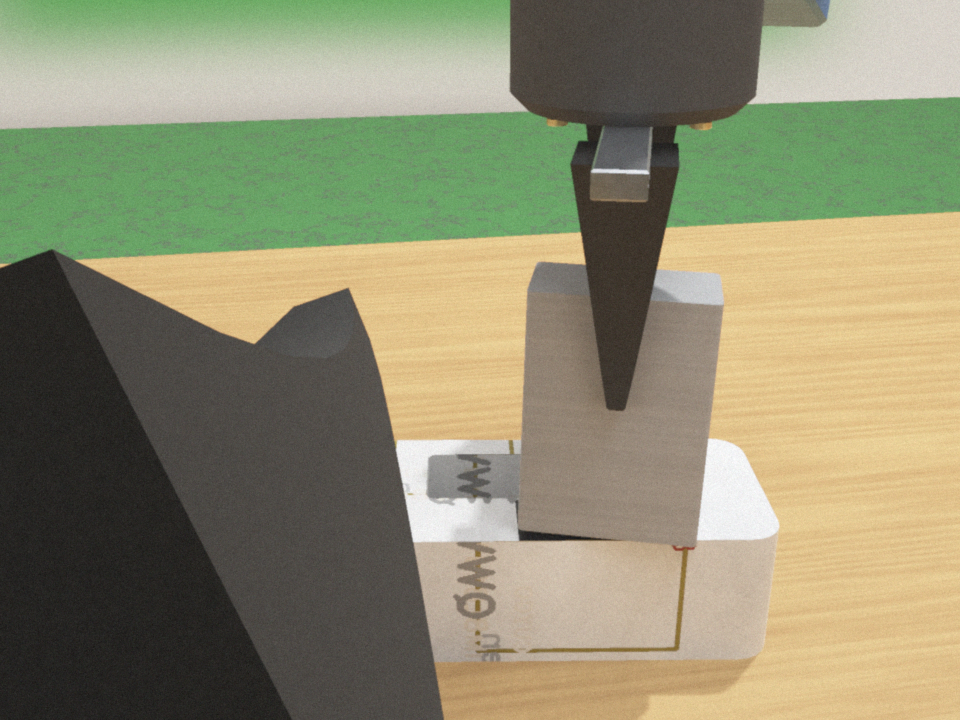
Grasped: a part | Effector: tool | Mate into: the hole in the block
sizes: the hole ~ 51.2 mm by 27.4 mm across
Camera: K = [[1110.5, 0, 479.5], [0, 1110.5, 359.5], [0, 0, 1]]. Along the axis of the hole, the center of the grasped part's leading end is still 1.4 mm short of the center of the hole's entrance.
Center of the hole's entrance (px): (512, 475)
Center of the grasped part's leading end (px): (608, 515)
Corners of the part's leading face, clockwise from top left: (527, 486), (694, 502), (696, 548), (516, 530)
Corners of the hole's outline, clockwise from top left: (428, 454), (591, 453), (602, 497), (425, 498)
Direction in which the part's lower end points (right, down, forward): [-0.02, 0.92, 0.39]
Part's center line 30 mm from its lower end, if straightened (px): (613, 419)
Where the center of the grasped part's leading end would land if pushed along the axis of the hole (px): (607, 520)
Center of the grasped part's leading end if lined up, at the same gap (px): (512, 471)
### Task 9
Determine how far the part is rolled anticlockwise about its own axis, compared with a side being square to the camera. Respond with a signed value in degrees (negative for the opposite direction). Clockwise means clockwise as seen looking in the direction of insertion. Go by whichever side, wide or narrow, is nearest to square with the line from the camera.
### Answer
-1
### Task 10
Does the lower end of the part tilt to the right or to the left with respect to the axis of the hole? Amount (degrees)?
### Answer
Left, 1 degree
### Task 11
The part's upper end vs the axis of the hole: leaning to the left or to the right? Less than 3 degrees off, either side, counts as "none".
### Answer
none
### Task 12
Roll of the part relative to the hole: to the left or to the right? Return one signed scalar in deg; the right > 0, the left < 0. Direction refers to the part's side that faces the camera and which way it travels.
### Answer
-10
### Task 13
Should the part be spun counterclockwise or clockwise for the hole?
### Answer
Counterclockwise
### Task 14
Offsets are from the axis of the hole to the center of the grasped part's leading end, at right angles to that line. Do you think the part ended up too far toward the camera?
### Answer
Yes
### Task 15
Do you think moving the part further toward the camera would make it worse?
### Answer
Yes
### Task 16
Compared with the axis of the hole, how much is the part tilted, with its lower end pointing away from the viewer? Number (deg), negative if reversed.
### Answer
0
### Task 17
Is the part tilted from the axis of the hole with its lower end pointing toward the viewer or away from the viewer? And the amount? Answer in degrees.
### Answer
0 degrees
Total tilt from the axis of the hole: 1 degree
